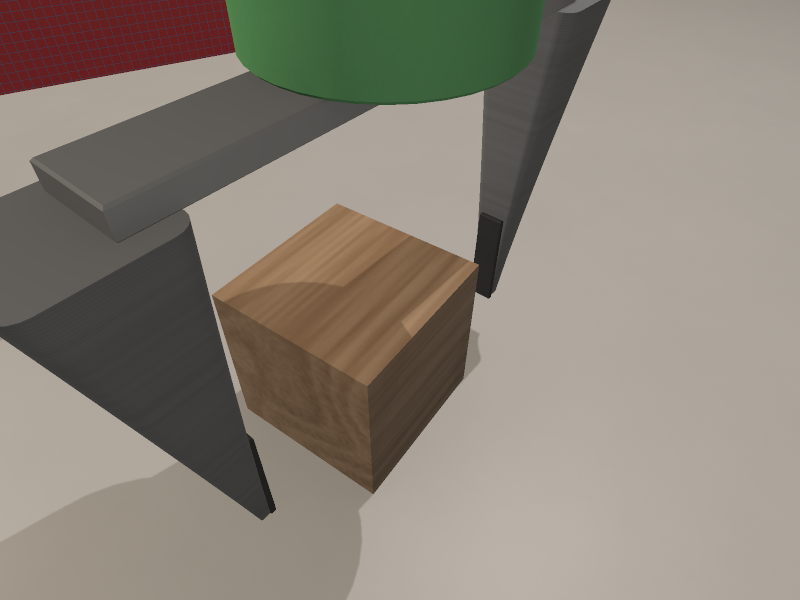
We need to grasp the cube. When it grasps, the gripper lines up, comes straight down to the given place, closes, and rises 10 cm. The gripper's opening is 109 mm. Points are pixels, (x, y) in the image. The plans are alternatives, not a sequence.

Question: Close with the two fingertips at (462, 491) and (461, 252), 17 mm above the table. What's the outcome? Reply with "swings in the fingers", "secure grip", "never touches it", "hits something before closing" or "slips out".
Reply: slips out

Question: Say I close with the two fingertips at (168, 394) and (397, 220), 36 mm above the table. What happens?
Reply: It's held firmly, and lifts cleanly.

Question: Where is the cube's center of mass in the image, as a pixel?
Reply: (354, 342)
